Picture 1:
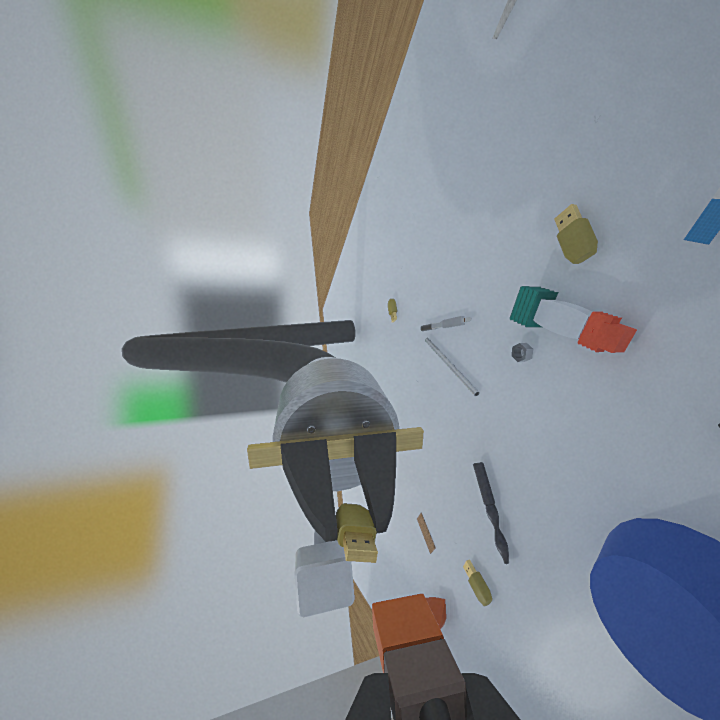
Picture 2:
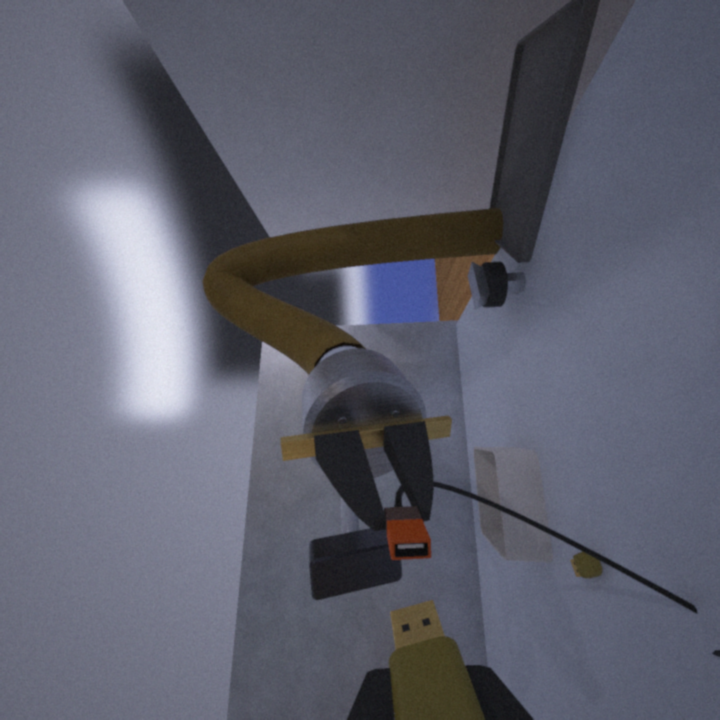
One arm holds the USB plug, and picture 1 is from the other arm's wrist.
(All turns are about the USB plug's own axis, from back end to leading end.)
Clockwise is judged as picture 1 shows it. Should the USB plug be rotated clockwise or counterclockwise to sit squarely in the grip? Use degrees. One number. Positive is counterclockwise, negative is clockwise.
13
